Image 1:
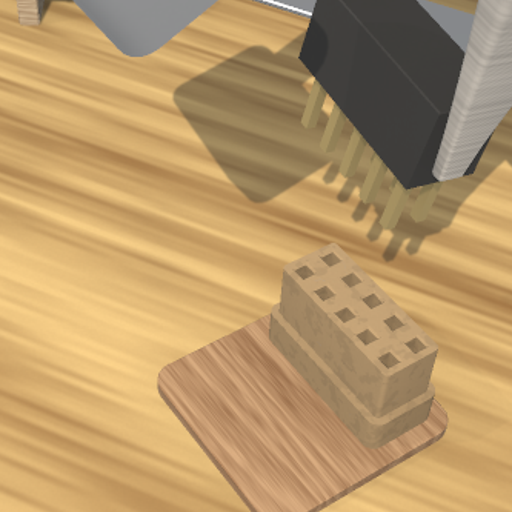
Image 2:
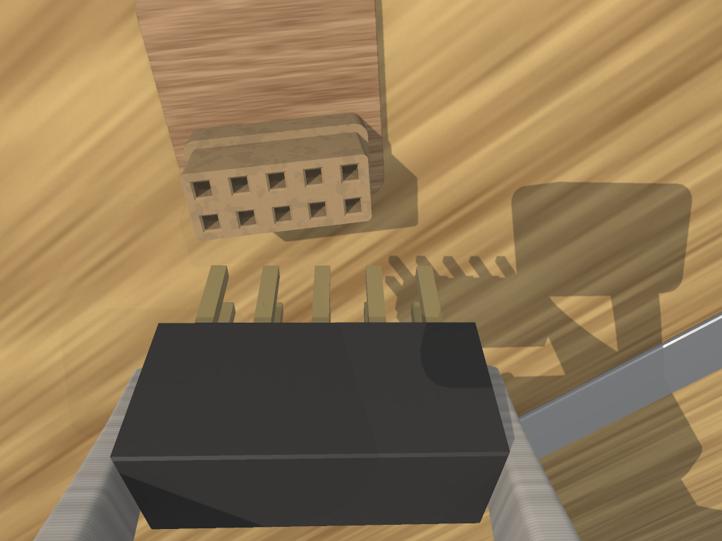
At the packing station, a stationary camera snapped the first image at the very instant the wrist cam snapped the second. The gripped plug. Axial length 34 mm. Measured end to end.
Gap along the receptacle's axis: 36.1 mm

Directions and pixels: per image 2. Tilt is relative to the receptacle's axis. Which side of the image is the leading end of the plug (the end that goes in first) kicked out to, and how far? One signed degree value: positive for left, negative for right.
-4°

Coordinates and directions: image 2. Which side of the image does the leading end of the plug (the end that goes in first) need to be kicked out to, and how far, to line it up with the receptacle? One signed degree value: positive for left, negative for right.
4°
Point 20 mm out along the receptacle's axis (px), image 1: (370, 246)
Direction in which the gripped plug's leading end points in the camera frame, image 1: [-0.23, 0.63, 0.74]

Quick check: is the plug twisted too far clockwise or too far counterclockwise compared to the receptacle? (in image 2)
clockwise

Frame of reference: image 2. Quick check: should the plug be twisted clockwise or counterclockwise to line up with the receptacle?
counterclockwise
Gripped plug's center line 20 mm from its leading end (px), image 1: (390, 95)

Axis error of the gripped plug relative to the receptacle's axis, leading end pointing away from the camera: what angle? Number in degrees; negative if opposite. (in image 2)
-9
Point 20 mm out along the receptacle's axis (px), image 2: (278, 242)
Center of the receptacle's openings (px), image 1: (359, 306)
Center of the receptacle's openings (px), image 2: (280, 198)
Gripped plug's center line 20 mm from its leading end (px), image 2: (319, 392)
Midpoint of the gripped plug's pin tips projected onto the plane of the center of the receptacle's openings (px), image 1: (342, 284)
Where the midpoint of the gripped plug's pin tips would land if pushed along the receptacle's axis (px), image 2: (314, 198)
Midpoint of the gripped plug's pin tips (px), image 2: (323, 289)

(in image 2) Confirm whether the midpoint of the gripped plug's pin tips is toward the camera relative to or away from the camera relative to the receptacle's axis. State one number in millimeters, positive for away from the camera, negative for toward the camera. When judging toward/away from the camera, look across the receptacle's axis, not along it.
0.0

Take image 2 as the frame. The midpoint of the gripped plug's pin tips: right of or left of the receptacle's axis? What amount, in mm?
7.6 mm right
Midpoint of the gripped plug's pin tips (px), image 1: (361, 169)

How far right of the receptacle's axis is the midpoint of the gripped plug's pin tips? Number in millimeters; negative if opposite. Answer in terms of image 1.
-4.7

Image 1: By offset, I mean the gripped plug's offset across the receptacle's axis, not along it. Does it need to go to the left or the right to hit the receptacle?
right
